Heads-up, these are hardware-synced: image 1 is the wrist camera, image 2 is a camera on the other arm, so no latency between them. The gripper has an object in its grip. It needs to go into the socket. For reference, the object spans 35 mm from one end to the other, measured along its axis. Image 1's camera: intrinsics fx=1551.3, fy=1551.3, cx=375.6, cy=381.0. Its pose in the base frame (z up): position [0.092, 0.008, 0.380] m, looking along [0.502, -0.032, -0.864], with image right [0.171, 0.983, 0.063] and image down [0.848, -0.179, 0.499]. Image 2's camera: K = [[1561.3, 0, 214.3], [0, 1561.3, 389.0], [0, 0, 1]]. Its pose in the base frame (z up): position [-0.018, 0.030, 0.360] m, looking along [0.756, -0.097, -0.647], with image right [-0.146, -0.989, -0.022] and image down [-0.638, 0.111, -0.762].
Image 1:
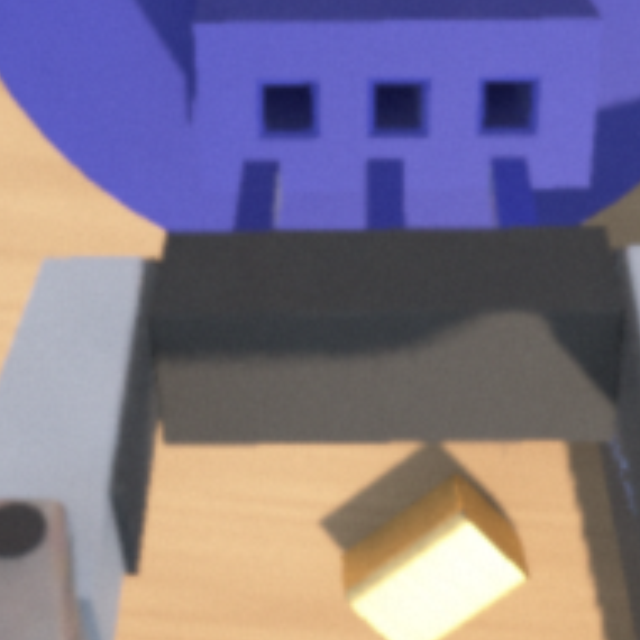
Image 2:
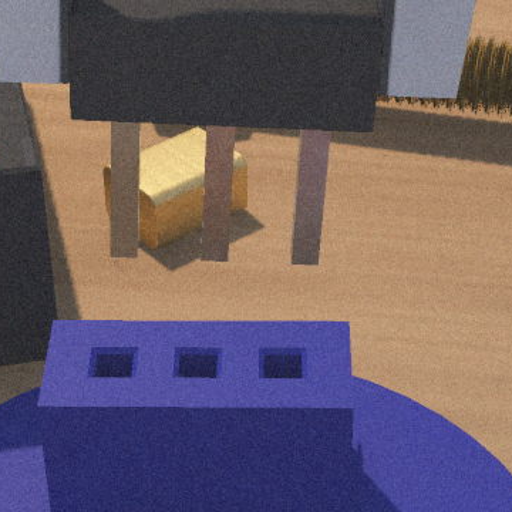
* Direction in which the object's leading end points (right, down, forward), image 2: [-0.04, 0.82, 0.58]
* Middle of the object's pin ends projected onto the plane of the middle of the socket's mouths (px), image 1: (373, 109)

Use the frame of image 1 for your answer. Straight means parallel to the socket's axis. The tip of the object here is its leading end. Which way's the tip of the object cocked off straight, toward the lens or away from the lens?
Toward

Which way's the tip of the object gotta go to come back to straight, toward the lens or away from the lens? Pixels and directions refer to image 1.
Away

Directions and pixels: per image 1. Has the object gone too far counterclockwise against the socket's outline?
Yes
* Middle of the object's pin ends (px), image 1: (385, 174)
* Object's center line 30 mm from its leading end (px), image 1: (386, 345)

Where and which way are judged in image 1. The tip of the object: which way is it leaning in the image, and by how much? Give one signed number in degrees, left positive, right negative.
-4°

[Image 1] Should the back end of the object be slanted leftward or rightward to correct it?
It should be slanted rightward.
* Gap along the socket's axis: 18.6 mm
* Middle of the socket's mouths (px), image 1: (398, 108)
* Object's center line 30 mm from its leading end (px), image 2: (225, 42)
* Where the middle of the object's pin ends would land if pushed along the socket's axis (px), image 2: (217, 362)
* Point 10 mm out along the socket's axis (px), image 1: (405, 141)
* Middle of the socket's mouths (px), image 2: (197, 362)
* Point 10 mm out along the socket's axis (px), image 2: (195, 306)
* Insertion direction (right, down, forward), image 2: [0.02, 0.76, 0.65]
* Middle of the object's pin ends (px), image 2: (214, 254)
